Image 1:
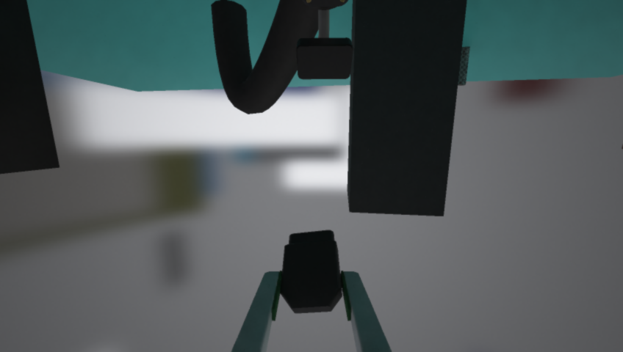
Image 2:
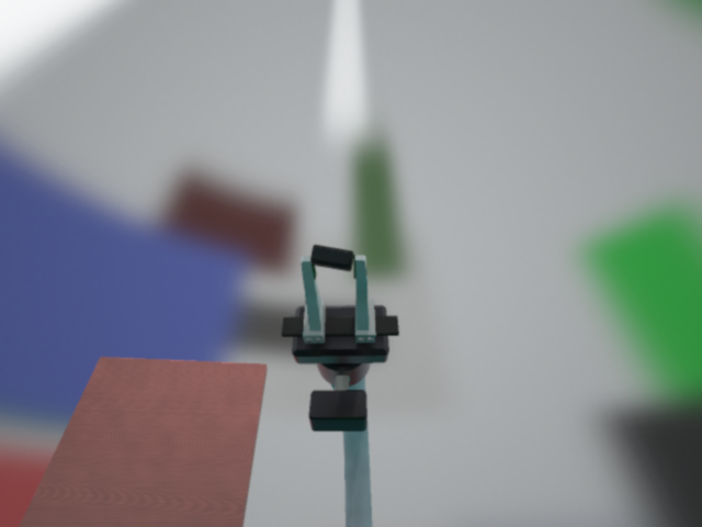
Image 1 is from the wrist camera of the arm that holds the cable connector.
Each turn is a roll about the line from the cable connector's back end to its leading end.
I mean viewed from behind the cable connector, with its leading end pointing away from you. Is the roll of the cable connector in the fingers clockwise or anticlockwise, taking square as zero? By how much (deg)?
anticlockwise, 11 degrees

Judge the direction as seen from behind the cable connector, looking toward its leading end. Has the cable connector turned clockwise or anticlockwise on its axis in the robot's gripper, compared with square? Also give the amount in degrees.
anticlockwise, 11 degrees
